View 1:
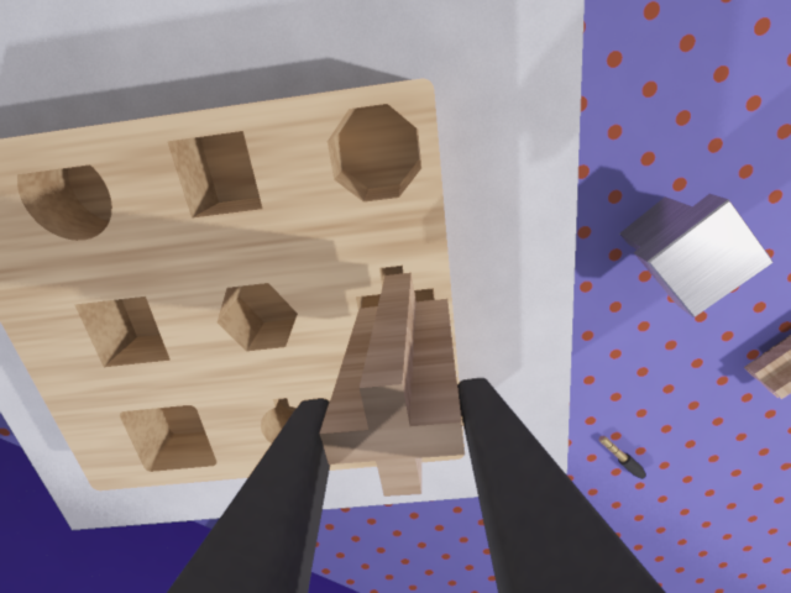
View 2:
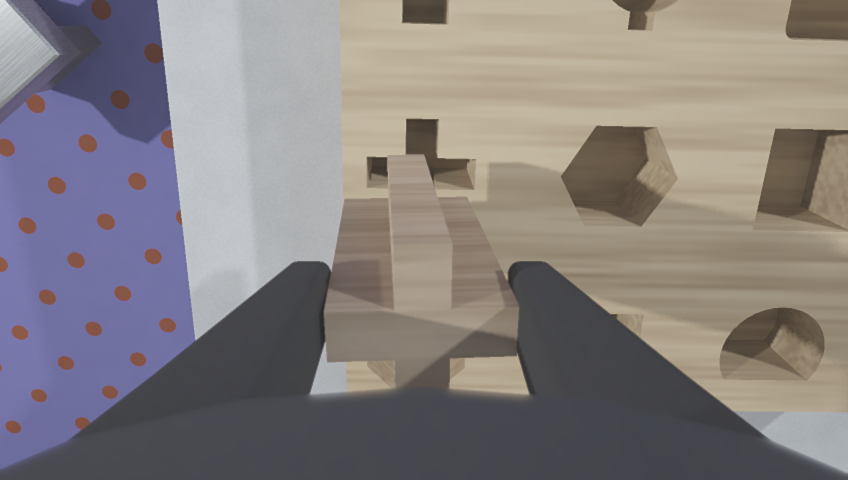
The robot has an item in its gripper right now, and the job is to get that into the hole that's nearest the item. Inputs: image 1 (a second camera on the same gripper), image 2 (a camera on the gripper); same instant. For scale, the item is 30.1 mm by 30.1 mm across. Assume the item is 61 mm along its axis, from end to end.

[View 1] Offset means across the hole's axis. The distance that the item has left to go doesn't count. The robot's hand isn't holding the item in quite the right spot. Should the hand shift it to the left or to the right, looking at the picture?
It should shift it to the left.
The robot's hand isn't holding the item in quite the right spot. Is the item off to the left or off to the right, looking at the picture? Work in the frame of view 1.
It's off to the right.
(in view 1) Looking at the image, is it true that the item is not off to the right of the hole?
No
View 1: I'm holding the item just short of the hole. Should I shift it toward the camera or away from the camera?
I should shift it away from the camera.
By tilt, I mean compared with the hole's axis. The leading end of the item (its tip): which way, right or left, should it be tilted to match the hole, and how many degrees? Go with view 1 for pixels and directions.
Left, 3°
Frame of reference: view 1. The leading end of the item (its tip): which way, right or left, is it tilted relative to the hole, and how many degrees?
Right, 3°
